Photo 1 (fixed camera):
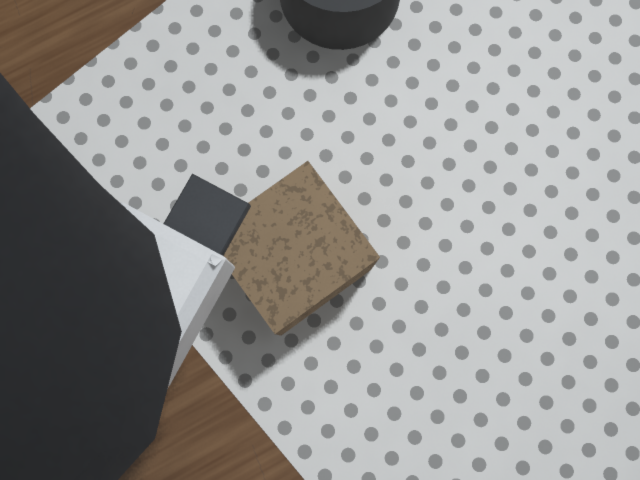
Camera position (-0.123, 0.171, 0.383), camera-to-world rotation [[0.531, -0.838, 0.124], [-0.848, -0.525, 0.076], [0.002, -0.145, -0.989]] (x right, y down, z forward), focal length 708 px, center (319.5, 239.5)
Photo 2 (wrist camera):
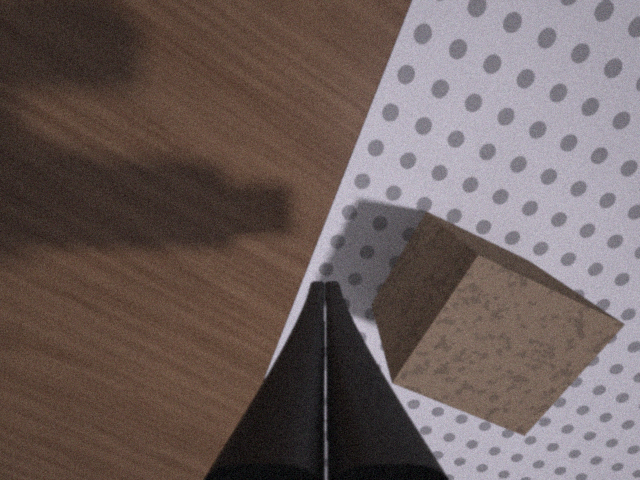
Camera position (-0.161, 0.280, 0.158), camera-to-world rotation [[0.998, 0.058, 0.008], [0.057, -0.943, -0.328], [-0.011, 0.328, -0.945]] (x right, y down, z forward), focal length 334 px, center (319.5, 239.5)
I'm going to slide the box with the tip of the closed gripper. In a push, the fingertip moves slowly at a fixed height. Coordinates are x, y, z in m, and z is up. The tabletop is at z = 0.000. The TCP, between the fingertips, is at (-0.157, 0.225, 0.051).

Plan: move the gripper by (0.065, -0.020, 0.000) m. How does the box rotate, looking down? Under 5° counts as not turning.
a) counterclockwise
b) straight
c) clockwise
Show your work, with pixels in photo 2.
The push goes from (324, 285) to (491, 343).
In photo 2, it goes mostly right.
The center of mass is at (470, 312). Projected to the push's height, it's at (494, 343).
The push's line passes through the center of mass.
Pushing right, through the center of mass, slides it with almost no turn.
Answer: b
